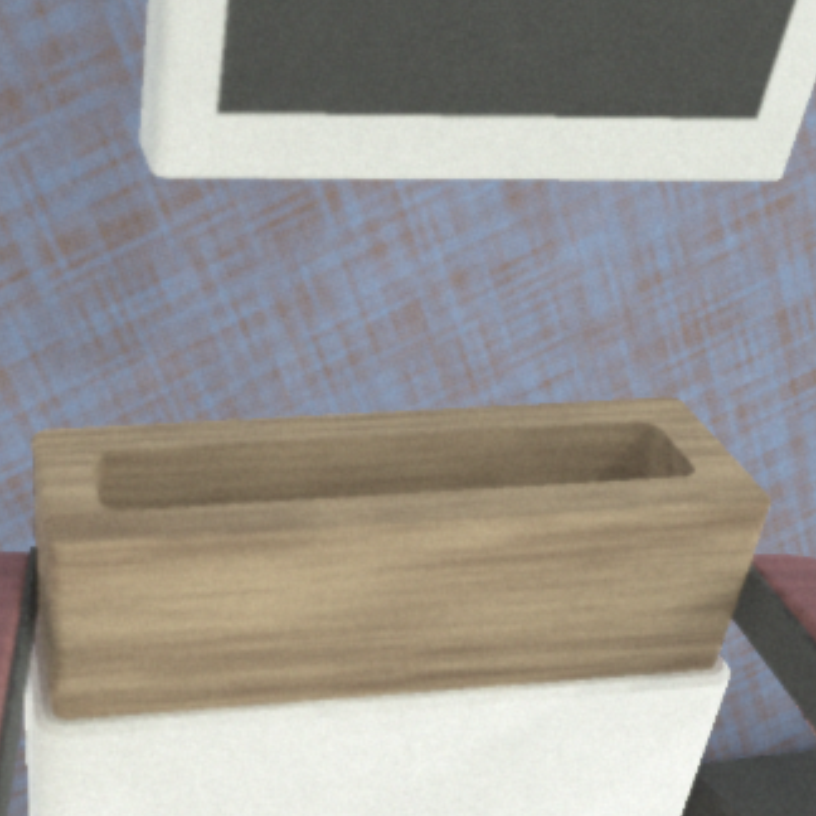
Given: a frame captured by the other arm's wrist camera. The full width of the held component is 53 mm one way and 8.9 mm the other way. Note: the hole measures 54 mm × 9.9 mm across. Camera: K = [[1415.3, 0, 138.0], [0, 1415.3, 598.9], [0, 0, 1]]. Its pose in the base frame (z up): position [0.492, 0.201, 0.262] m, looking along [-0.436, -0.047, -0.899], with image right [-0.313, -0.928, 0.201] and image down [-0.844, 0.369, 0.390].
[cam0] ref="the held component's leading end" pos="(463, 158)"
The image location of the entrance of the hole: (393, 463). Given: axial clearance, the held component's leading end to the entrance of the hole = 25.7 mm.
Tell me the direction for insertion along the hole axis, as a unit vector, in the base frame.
[-0.93, 0.29, -0.23]
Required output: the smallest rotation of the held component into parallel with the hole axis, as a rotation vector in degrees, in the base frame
[0, 2, 2]
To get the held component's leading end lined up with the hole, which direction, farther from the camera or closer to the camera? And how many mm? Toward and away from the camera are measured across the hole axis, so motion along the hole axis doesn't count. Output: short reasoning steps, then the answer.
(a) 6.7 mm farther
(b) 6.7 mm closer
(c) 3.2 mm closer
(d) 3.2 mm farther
Leading end at (463, 158), hole at (393, 463)
Gap along the axis ≈ 25.7 mm
Pushed straight in, it lands at (419, 430)
Its miss has a component of 36.8 px farther from the camera
Scale that way ≈ 5.49 px/mm
Offset = 36.8 / 5.49 = 6.7 mm
Final answer: b
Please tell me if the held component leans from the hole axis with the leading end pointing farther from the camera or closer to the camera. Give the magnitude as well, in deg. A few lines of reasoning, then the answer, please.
If it were straight, the held component would be seen about 71° from end-on
It's seen about 71° from end-on
Its rear end leans 71 - 71 = 0°
Final answer: 0°
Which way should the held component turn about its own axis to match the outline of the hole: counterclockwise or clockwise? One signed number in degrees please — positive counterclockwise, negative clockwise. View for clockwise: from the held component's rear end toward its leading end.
0
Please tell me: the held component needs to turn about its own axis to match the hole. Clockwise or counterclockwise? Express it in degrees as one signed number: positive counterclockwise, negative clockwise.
0
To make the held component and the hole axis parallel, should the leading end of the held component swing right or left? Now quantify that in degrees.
Right, 2°
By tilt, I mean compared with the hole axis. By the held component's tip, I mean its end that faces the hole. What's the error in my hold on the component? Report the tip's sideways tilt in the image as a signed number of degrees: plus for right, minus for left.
-2°
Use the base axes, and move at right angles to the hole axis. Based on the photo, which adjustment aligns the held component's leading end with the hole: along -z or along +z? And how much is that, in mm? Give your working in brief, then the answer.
Move right ≈ -1.9 mm, along [-0.36, -0.84, 0.41]
Move farther from the camera ≈ -6.7 mm, along [0.08, -0.46, -0.88]
z: -1.9 × 0.41 + -6.7 × -0.88 = 5.1 mm
Final answer: +z, 5.1 mm
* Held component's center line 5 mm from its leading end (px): (475, 97)
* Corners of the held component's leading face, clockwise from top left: (137, 136), (736, 141), (787, 180), (153, 177)
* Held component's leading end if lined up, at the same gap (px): (435, 184)
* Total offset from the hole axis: 6.9 mm
